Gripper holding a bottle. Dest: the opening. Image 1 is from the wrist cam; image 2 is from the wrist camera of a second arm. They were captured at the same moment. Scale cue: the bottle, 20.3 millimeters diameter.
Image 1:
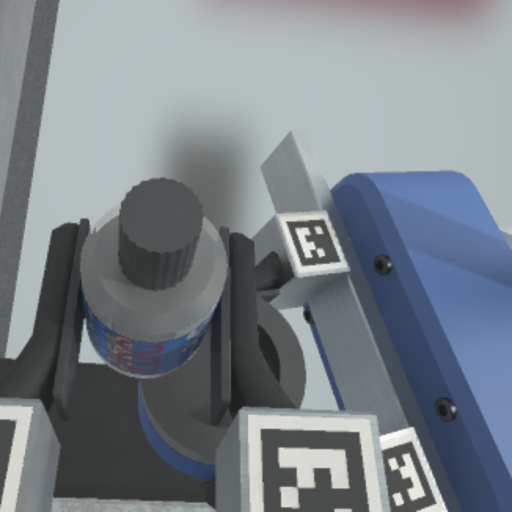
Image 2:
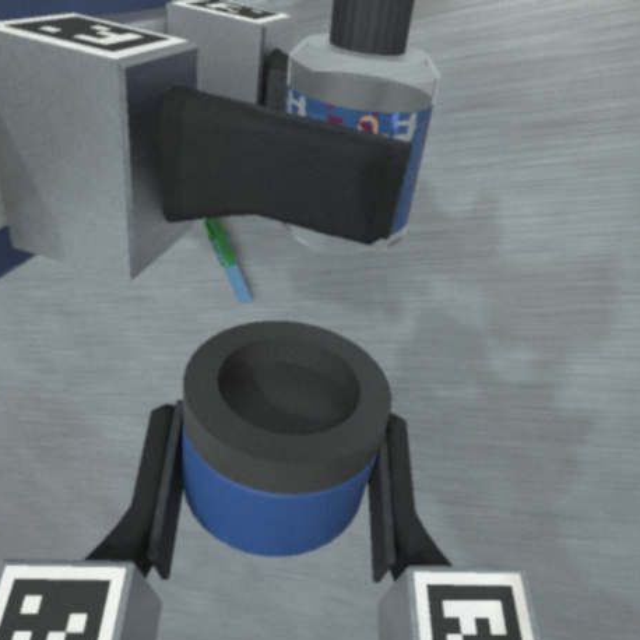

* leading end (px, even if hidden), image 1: [146, 319]
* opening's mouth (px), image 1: [223, 365]
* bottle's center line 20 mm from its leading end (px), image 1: [153, 274]
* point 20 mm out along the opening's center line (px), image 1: [238, 329]
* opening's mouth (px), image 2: [290, 381]
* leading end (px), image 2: [341, 231]
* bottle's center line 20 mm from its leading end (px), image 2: [359, 101]
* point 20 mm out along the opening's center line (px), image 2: [307, 274]
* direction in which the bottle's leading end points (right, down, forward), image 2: [-0.12, 0.79, 0.60]
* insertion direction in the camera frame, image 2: [-0.17, 0.79, 0.59]
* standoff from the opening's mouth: 20.0 mm
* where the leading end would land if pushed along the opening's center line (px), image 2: [321, 330]
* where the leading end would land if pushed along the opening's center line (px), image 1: [144, 356]

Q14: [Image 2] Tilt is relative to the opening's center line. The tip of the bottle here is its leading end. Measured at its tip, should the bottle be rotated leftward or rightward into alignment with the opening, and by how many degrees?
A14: Leftward, 3°

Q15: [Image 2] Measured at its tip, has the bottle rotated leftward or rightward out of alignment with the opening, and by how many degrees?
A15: Rightward, 3°

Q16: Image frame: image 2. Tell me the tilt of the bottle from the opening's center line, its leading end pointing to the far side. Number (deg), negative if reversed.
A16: 1

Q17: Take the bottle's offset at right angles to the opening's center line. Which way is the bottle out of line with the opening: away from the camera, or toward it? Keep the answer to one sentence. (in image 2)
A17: It is out of line away from the camera.

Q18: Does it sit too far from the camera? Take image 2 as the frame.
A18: Yes.
